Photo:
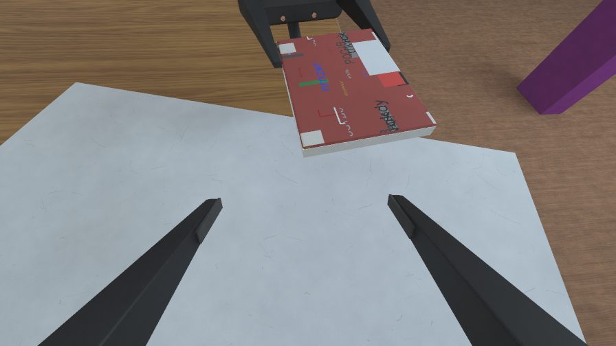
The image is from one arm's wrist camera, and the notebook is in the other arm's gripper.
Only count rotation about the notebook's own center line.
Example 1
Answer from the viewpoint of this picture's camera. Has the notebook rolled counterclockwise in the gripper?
Yes
